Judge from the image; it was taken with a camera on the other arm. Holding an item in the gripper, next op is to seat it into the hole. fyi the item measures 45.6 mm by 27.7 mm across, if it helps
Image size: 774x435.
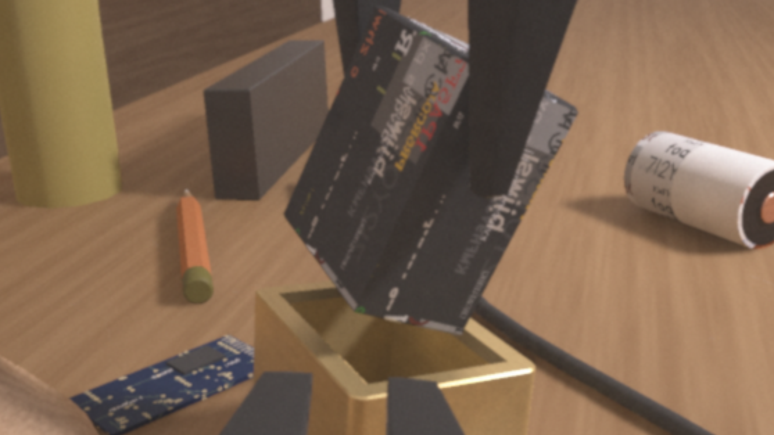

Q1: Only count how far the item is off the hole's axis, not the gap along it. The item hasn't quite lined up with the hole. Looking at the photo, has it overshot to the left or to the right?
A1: It has overshot to the left.
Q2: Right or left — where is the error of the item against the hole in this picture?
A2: Left
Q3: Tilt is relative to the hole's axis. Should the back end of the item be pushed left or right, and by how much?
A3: Left, 21°
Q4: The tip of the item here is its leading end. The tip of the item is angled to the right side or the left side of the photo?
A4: It is angled to the left side.
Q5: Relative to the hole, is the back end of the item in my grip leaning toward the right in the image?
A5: Yes
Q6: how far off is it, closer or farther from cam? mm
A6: farther, 6.2 mm
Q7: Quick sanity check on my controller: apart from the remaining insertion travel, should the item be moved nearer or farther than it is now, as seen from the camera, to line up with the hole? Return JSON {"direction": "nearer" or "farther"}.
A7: {"direction": "nearer"}
